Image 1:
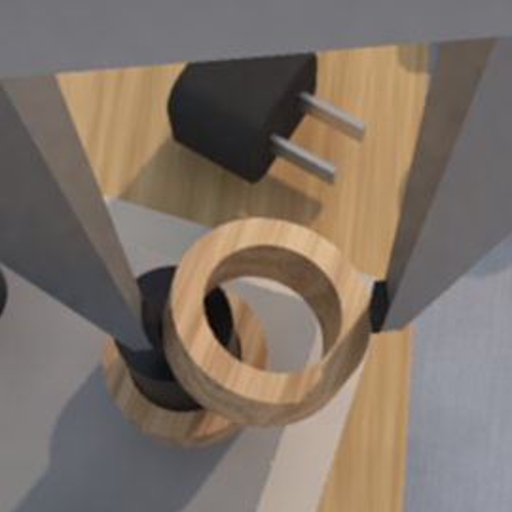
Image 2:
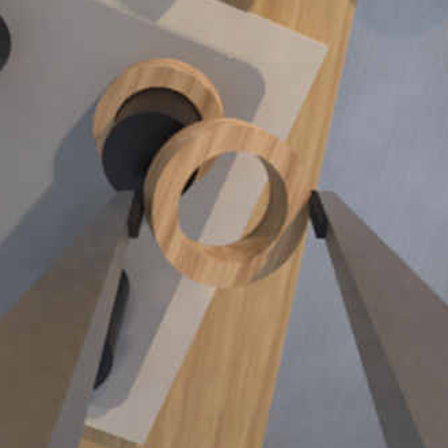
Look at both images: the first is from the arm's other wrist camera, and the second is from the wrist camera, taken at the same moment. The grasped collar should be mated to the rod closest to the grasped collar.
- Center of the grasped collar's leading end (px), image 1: (257, 336)
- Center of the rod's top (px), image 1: (172, 322)
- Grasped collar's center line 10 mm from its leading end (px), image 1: (271, 311)
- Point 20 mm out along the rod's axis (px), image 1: (158, 284)
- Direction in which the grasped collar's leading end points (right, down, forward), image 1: [-0.21, 0.39, 0.90]
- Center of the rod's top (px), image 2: (150, 159)
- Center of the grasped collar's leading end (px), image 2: (219, 193)
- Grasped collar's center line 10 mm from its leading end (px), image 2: (232, 205)
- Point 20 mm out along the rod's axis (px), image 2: (141, 192)
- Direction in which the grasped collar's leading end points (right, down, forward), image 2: [-0.26, -0.11, 0.96]
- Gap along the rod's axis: 6 mm
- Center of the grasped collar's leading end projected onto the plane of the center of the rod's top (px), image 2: (219, 183)
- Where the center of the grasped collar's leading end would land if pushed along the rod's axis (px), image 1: (258, 346)
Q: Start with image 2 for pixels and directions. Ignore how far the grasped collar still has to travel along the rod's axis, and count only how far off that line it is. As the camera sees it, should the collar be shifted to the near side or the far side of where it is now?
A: the near side
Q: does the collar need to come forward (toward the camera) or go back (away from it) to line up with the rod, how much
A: forward, 4 mm
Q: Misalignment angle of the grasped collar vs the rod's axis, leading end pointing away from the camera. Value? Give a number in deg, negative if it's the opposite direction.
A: 9
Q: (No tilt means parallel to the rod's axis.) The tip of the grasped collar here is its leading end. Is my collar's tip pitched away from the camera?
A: Yes.
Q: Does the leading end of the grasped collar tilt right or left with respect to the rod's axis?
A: Left
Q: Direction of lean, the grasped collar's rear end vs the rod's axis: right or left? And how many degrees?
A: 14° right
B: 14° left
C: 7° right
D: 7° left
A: A
